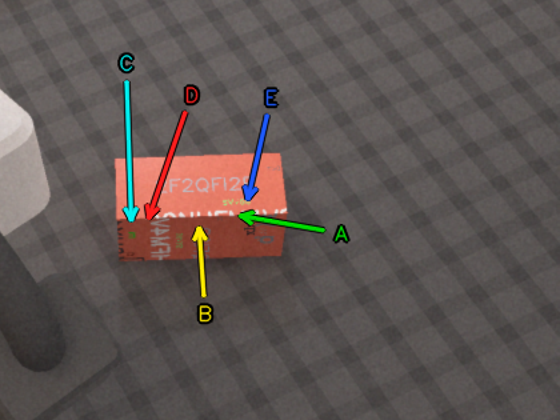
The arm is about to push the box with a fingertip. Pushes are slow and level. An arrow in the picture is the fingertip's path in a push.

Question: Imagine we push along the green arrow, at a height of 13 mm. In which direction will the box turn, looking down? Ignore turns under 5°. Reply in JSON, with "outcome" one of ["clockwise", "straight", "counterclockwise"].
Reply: {"outcome": "straight"}
